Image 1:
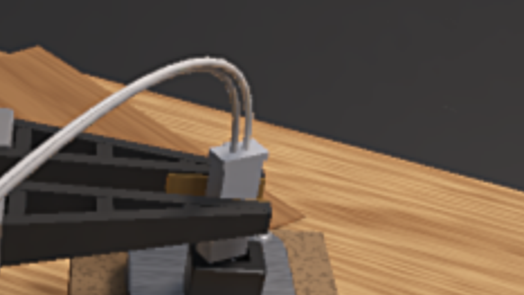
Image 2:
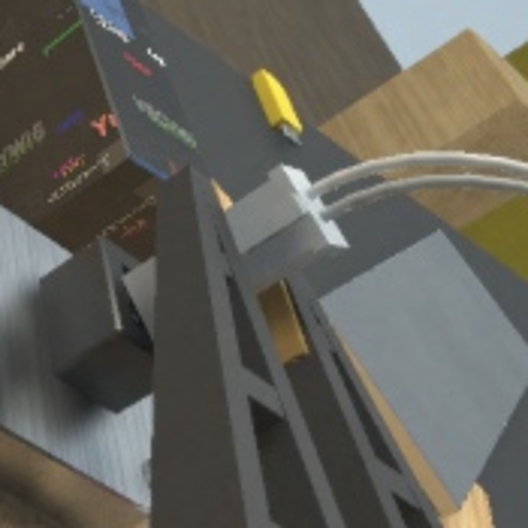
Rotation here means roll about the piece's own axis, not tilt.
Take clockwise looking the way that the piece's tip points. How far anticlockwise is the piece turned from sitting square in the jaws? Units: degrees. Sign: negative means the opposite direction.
27
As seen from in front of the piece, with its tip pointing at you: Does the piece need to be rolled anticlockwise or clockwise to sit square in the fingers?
Anticlockwise
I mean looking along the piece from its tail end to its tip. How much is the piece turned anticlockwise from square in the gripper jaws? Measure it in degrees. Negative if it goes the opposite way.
27
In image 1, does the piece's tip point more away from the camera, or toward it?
Away
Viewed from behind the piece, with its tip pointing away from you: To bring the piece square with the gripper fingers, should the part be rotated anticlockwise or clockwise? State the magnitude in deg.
Clockwise, 27°
